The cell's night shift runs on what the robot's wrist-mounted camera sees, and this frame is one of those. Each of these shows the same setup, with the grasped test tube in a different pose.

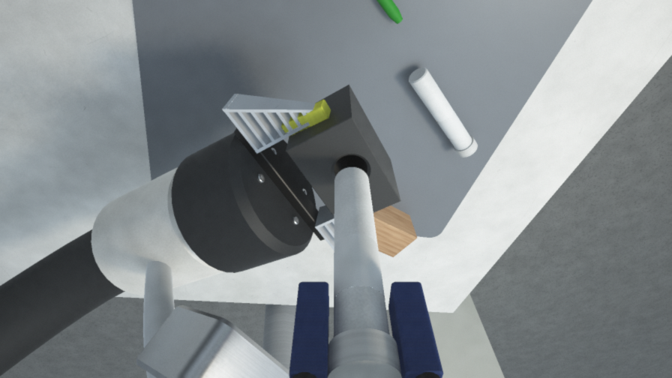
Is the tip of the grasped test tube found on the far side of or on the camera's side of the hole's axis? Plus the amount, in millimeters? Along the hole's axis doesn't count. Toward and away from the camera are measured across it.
0.0 mm

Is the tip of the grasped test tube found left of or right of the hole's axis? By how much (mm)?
0.0 mm

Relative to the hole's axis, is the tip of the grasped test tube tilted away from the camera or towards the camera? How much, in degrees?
0.0°

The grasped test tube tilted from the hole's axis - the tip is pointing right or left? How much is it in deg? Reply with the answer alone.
0.0°
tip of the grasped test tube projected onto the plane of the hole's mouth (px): [350, 171]
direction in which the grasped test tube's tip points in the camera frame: [0.00, -0.57, 0.82]
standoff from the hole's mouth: 8.7 mm

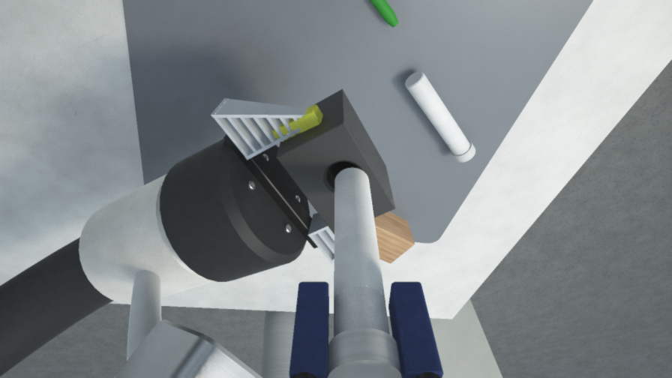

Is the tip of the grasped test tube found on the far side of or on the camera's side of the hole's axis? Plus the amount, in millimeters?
far side, 0.6 mm

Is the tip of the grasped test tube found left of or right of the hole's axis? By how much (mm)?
right, 3.8 mm

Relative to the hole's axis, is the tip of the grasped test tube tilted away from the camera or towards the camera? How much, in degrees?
towards, 0.3°

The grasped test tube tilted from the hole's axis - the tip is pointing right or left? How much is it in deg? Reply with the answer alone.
right, 0.1°
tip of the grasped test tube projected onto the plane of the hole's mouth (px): [351, 178]
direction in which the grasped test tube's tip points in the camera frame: [0.00, -0.57, 0.82]
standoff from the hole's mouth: 2.2 mm

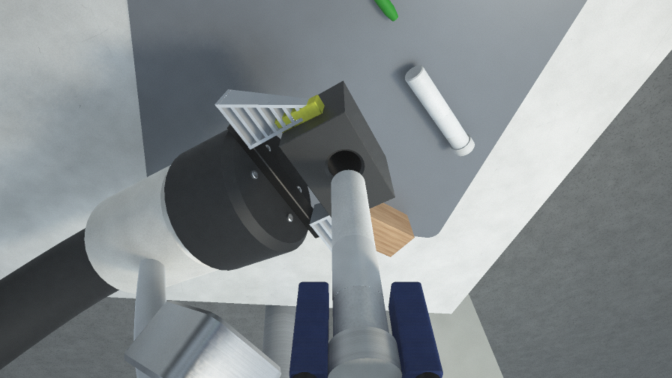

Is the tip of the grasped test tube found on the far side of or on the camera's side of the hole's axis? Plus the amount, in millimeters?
far side, 4.2 mm

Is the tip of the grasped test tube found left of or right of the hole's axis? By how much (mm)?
right, 1.3 mm

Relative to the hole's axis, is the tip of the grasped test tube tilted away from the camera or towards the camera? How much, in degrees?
away, 0.9°

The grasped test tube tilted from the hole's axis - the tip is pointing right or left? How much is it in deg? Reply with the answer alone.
left, 1.1°
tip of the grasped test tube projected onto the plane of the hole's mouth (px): [347, 174]
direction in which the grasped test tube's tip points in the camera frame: [-0.02, -0.55, 0.84]
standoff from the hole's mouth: 8.8 mm

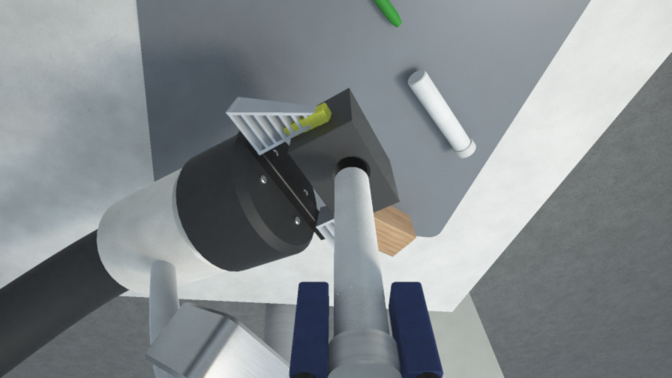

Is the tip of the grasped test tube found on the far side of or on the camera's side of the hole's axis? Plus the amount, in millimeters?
camera's side, 3.2 mm

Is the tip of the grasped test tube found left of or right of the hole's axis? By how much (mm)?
left, 0.1 mm

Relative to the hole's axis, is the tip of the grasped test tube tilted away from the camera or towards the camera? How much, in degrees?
0.0°

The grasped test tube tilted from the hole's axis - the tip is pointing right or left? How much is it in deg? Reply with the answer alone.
0.0°
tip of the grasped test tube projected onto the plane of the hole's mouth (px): [350, 167]
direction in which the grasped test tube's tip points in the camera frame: [0.00, -0.57, 0.82]
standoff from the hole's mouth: 12.4 mm
